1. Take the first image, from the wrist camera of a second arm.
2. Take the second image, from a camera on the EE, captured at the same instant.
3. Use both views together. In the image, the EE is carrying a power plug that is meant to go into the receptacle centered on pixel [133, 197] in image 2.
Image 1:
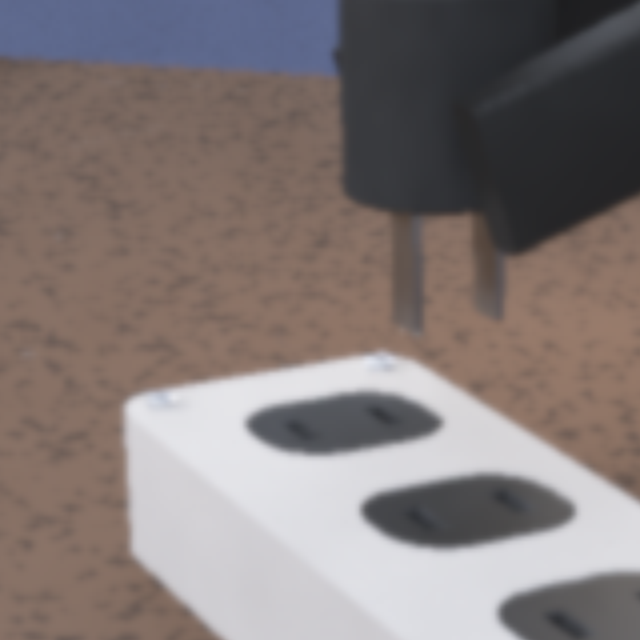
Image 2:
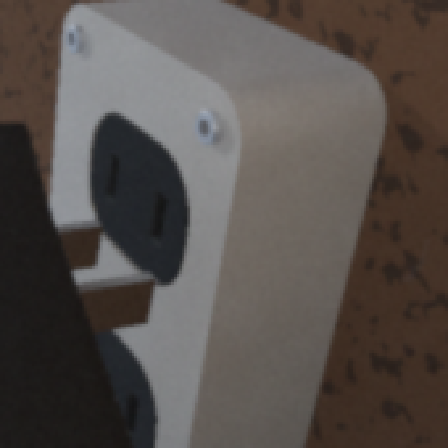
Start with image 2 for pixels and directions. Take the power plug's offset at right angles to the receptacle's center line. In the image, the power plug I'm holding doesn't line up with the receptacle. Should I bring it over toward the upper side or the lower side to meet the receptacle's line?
upper
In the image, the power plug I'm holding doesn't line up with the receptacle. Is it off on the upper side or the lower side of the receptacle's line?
lower
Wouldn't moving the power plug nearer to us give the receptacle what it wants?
No
